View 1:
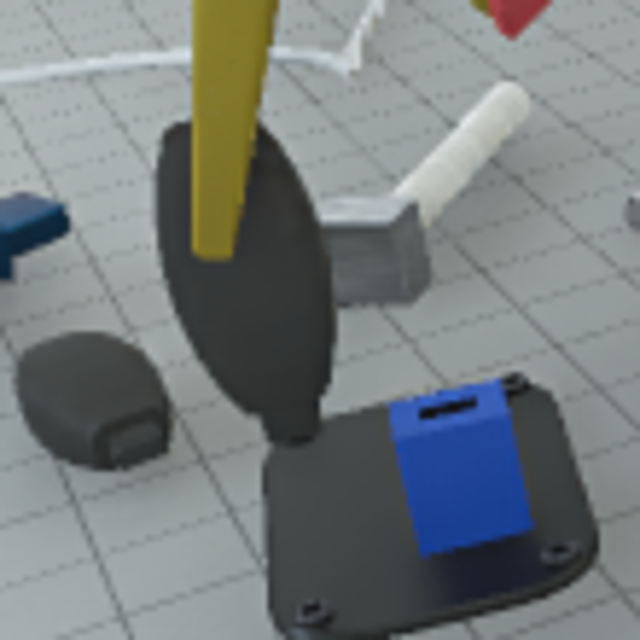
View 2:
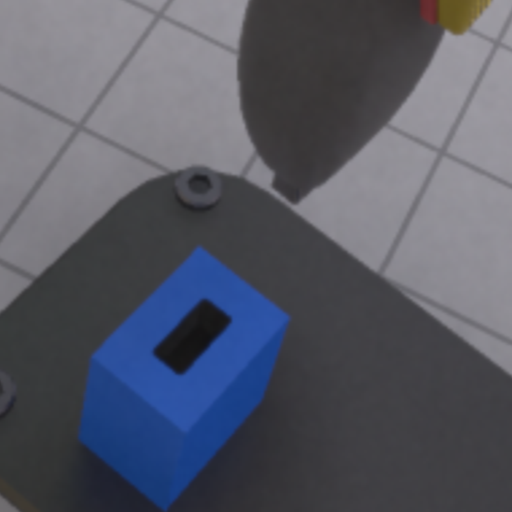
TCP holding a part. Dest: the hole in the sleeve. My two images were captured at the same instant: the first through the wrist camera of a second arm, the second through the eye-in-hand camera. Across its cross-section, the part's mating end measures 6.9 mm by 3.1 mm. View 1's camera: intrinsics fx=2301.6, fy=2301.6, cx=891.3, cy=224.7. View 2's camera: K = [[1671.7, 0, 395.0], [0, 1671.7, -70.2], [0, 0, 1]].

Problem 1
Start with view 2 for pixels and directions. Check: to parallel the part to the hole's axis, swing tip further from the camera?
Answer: yes
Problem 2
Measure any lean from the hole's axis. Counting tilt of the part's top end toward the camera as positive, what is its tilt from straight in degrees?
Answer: -2.2°
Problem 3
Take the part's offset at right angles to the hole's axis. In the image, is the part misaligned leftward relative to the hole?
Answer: No
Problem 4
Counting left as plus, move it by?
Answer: 5.8 mm
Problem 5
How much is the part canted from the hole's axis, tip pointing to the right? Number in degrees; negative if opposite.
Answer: 1.1
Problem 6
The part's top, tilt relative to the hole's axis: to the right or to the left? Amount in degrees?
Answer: left, 1.1°
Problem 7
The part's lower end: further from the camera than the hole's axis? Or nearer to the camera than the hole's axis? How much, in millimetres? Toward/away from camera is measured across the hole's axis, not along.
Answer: further, 17.5 mm
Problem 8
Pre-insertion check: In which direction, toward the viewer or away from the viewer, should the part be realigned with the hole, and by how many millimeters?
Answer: Toward the viewer, 17.5 mm
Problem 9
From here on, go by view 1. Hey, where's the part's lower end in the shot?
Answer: (296, 433)
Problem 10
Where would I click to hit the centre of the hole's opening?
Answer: (447, 408)
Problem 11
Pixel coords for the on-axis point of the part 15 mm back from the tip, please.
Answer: (265, 326)
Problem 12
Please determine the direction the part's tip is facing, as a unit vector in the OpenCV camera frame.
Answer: [0.13, 0.89, 0.43]
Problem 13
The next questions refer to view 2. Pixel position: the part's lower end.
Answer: (305, 175)
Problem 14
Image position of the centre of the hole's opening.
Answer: (192, 336)
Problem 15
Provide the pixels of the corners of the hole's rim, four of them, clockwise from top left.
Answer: (204, 295), (234, 319), (180, 377), (149, 352)
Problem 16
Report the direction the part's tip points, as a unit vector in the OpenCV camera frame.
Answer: [-0.20, 0.68, 0.71]
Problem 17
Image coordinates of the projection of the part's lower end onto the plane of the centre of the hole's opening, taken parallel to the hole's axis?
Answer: (301, 188)
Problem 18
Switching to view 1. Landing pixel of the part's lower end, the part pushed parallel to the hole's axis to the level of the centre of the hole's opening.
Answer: (300, 449)
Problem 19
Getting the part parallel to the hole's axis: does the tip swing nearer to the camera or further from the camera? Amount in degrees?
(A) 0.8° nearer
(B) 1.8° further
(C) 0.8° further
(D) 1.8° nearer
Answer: D
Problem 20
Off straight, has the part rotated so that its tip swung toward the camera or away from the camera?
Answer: Away from the camera
